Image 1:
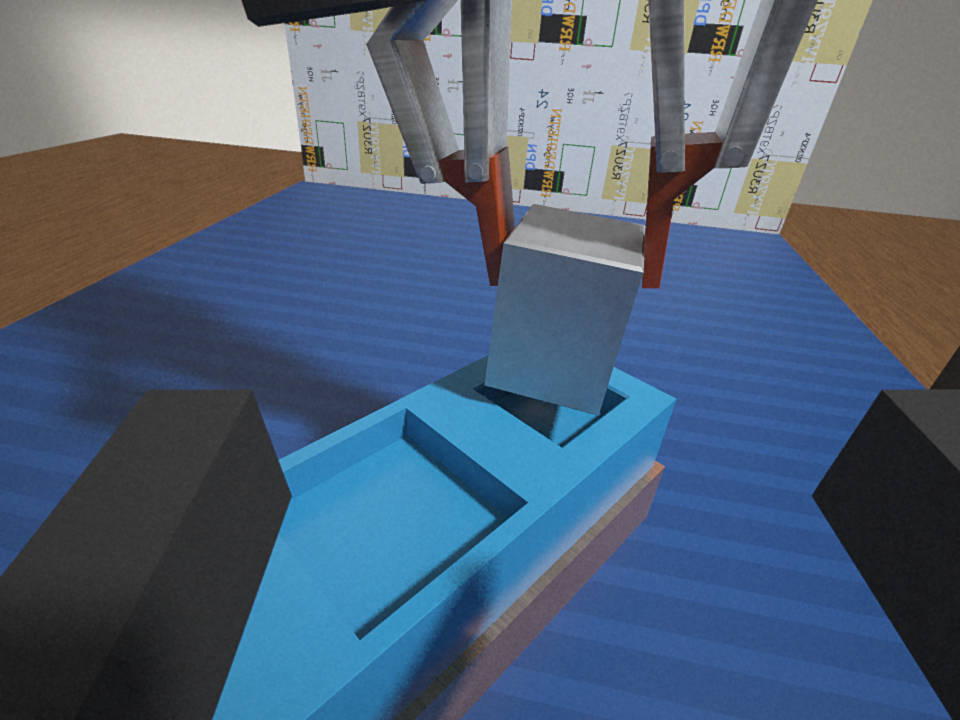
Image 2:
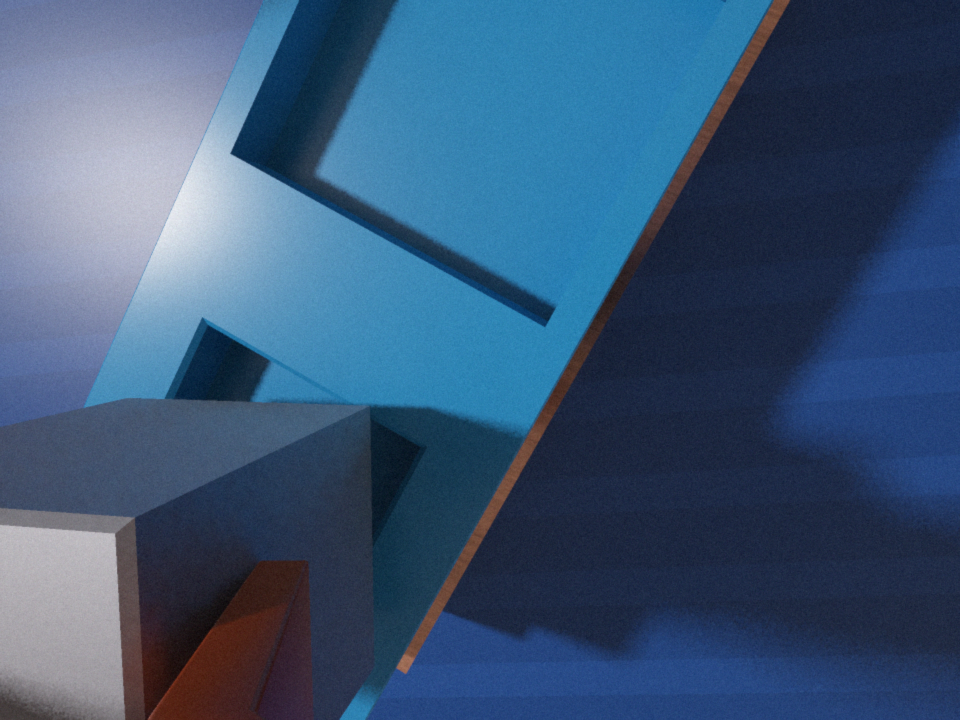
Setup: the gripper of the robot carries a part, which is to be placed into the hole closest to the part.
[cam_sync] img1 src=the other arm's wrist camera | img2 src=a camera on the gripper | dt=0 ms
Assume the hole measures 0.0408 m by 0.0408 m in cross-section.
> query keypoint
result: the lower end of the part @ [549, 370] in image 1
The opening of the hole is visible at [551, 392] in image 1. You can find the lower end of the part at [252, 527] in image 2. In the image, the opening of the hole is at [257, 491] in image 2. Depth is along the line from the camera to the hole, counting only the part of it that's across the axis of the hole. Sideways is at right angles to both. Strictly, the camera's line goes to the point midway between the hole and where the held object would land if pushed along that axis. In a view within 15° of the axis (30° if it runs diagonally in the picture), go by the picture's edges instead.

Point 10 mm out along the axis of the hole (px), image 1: [555, 371]
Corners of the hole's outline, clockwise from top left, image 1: [475, 389], [543, 351], [626, 396], [561, 445]
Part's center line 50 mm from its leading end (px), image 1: [578, 245]
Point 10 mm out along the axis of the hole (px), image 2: [228, 510]
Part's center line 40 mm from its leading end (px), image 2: [58, 653]
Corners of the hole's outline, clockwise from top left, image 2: [204, 325], [419, 448], [309, 652], [109, 530]
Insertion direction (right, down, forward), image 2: [0.15, -0.11, 0.98]
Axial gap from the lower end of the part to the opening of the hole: 7.2 mm
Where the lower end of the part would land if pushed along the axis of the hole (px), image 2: [271, 513]
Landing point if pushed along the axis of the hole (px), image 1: [547, 385]
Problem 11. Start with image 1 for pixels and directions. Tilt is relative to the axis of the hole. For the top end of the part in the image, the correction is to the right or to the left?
left
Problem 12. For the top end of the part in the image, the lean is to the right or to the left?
right
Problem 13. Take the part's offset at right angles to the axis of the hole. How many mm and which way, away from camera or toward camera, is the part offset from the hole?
3.8 mm away from the camera.
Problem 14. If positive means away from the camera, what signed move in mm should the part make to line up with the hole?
-3.8 mm
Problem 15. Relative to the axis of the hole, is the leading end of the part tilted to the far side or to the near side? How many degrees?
Far side, 1°
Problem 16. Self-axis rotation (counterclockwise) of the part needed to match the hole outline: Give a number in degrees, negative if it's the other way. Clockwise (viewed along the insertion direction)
-29
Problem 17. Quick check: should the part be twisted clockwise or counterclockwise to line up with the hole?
clockwise
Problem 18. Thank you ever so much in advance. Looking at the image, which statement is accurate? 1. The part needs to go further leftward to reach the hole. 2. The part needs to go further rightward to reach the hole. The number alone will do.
2
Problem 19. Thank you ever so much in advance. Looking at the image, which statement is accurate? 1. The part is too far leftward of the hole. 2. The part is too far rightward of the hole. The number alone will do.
1
